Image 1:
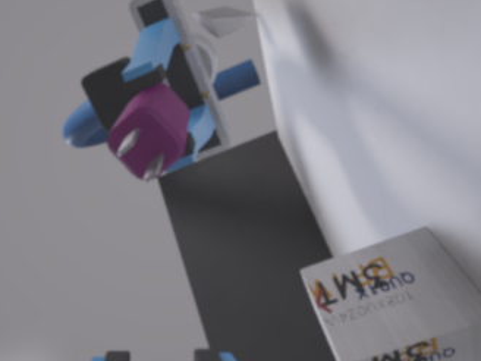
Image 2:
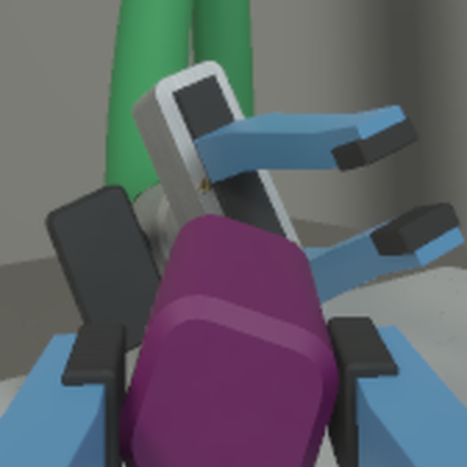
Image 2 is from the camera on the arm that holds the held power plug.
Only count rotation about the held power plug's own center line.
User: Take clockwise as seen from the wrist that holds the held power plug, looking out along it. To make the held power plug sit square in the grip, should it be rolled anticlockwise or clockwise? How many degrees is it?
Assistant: Anticlockwise, 19°
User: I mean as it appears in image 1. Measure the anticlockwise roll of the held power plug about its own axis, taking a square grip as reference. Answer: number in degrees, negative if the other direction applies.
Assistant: 19
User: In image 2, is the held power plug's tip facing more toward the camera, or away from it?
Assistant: Away
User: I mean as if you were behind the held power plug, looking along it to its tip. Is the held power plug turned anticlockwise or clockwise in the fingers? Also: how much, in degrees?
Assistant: Clockwise, 19°
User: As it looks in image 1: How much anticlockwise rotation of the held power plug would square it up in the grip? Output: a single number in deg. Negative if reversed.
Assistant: -19
